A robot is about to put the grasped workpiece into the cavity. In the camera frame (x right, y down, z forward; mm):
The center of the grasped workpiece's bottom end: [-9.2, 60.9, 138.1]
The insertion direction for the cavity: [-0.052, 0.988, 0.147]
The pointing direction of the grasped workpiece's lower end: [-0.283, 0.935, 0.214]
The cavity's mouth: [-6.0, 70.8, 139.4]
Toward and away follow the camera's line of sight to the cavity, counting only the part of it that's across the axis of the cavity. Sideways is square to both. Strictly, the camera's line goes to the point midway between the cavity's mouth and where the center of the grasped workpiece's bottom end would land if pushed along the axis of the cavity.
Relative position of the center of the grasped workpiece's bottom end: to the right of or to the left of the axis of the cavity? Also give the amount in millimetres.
4 mm left
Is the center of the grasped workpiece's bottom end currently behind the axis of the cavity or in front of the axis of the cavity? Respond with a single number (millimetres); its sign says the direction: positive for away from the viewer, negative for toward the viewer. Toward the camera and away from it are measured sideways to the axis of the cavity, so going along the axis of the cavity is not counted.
0
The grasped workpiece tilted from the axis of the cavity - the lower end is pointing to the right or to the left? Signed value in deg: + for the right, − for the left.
-13.4
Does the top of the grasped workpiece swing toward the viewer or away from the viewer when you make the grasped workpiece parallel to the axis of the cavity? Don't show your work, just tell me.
Away
